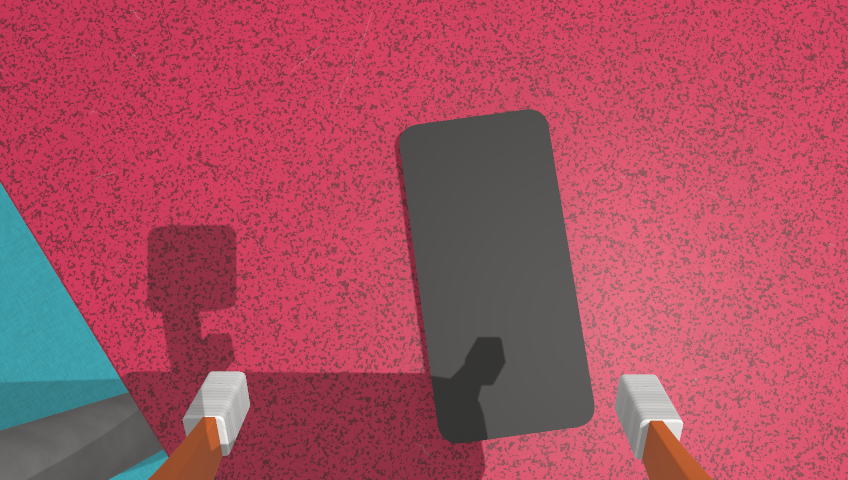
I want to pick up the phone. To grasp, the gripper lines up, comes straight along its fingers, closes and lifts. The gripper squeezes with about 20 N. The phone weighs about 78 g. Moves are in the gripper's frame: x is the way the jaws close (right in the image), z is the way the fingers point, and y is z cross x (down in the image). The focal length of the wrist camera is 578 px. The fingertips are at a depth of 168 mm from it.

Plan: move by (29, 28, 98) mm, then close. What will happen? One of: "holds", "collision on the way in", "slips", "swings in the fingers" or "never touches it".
holds

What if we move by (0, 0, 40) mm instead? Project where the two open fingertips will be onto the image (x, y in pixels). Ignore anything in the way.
(281, 317) and (583, 318)

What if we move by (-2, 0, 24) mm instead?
(265, 342) and (590, 344)
